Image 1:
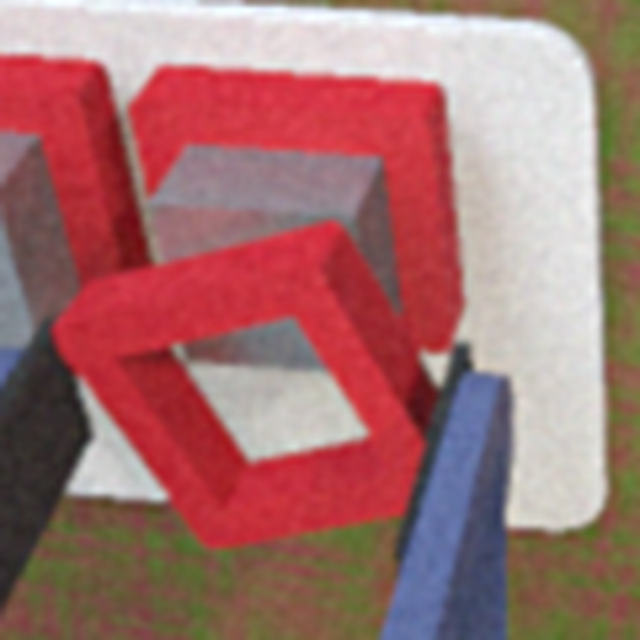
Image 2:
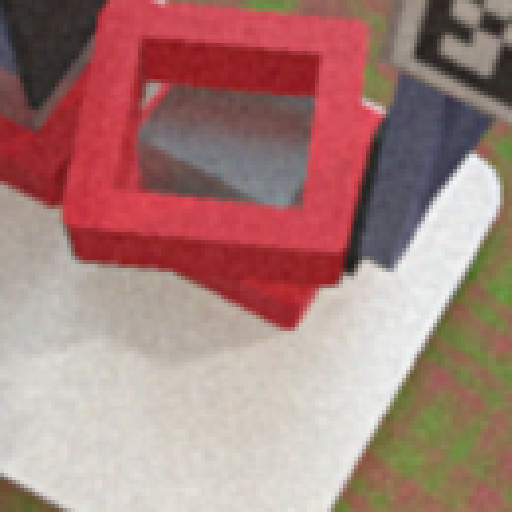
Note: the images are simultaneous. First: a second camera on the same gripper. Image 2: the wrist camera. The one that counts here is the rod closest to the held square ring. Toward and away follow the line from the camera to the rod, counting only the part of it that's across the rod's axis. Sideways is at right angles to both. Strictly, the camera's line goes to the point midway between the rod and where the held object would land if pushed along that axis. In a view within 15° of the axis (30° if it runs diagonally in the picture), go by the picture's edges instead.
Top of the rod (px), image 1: (266, 292)
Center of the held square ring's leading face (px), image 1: (284, 369)
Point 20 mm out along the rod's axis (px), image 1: (196, 429)
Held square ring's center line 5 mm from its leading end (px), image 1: (265, 401)
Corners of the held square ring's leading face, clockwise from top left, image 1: (80, 283), (341, 216), (480, 453), (234, 501)
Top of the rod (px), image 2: (250, 110)
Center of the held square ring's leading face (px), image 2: (222, 162)
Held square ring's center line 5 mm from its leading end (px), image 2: (220, 134)
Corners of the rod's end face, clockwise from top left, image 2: (219, 14), (363, 86), (284, 212), (135, 135)
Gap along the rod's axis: 1.5 mm
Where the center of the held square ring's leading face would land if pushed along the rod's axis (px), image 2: (222, 169)
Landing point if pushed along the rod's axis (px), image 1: (288, 360)

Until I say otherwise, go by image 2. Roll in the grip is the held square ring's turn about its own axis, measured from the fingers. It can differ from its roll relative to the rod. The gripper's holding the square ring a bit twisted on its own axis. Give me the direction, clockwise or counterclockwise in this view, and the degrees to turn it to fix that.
Clockwise, 22°

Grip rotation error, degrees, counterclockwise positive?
+22°

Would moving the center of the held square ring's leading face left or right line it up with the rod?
Right

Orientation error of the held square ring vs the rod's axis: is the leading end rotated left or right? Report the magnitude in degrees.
3° right

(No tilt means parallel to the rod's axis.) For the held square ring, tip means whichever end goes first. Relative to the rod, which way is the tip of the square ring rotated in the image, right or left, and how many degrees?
Right, 3 degrees

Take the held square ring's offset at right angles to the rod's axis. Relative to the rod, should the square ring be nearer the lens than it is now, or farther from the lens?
Farther

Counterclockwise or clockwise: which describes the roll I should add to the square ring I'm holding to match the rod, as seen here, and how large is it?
Clockwise, 22°.

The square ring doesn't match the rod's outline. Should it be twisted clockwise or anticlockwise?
clockwise
